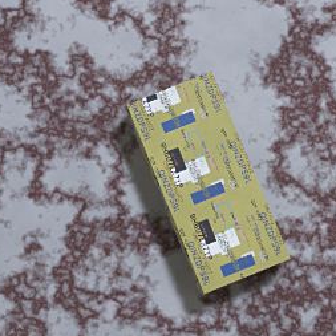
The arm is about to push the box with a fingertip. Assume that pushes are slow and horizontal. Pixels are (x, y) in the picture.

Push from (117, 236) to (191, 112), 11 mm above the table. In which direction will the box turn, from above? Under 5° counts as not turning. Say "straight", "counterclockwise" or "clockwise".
clockwise

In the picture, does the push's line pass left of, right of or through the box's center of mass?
Left of it

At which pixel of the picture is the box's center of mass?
(206, 184)

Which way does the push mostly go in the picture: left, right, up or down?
up
